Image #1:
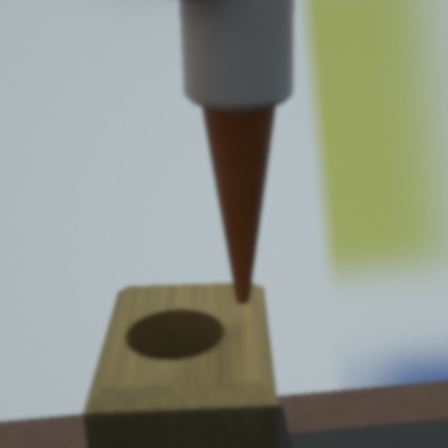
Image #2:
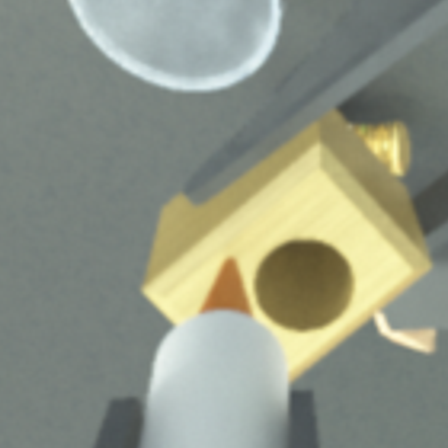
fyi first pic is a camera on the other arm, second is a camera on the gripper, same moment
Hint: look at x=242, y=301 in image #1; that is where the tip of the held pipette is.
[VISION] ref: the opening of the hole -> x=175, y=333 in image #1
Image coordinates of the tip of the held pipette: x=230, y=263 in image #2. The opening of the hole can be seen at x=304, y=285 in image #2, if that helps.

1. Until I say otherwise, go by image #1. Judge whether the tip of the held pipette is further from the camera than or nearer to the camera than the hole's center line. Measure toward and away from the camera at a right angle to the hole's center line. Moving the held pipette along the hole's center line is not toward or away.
Further

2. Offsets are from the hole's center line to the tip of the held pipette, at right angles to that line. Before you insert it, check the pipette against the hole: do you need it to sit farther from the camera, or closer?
Closer

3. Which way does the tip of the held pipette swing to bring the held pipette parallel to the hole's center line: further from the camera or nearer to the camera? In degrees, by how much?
0°

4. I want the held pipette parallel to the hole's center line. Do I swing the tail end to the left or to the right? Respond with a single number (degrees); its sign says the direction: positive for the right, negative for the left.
0
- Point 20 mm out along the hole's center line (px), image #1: x=167, y=218
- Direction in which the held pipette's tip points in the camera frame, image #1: [0.00, 0.92, 0.40]
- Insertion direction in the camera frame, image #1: [0.00, 0.92, 0.40]
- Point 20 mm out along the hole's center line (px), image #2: x=308, y=342
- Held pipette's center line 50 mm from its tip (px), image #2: x=216, y=433
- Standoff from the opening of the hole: 0.0026 m
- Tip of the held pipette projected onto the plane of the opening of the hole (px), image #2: x=230, y=257
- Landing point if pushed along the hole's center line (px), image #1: x=243, y=314
